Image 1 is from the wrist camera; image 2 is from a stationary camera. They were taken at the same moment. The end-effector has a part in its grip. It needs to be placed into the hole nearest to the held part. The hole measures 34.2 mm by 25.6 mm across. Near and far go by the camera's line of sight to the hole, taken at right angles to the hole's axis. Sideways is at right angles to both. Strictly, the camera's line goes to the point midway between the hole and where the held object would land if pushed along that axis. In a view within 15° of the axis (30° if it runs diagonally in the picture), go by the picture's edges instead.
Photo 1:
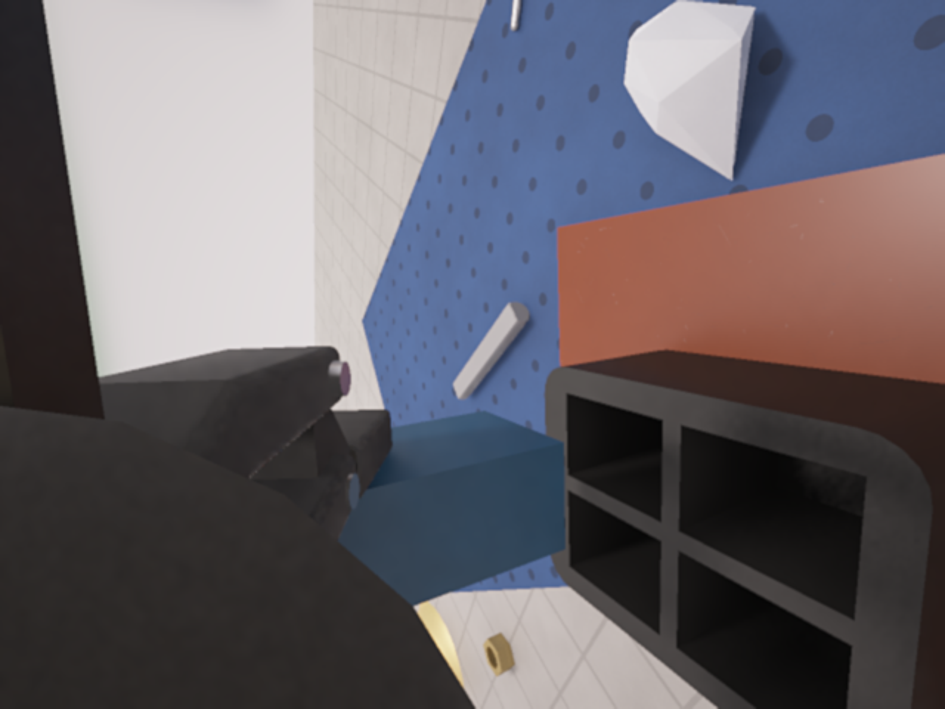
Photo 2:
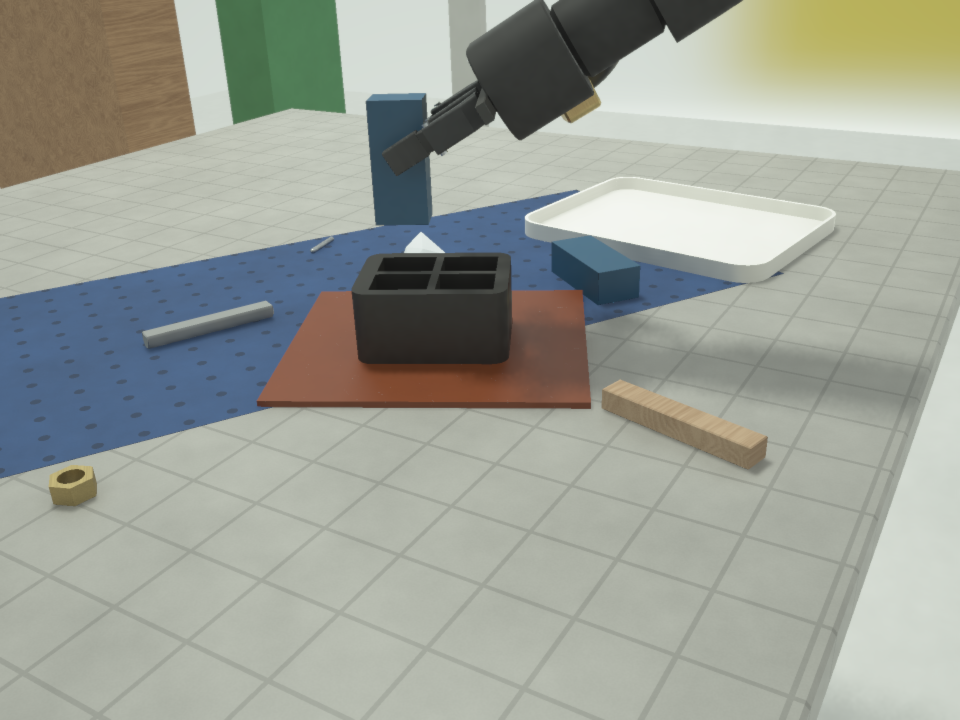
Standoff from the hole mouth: 28.3 mm
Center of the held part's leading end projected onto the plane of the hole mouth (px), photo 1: [608, 447]
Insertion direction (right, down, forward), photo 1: [0.87, -0.12, 0.47]
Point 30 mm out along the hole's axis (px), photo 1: [515, 478]
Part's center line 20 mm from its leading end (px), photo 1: [445, 492]
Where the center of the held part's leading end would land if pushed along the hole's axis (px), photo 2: [407, 263]
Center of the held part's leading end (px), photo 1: [521, 472]
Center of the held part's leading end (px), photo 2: [404, 219]
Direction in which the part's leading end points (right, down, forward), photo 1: [0.87, -0.10, 0.48]
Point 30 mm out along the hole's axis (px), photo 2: [404, 217]
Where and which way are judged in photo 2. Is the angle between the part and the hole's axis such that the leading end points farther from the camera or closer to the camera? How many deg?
1° closer
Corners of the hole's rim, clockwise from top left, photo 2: [383, 257], [437, 256], [432, 271], [376, 271]
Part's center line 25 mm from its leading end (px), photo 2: [401, 179]
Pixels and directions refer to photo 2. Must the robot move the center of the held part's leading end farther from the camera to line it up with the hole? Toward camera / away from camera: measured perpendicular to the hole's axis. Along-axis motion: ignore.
No
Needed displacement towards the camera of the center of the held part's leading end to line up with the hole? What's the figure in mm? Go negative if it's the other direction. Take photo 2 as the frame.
+1.1
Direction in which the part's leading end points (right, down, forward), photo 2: [0.03, 0.91, 0.42]
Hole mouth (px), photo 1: [608, 451]
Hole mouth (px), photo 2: [407, 264]
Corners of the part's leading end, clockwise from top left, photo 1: [485, 410], [564, 442], [566, 549], [488, 494]
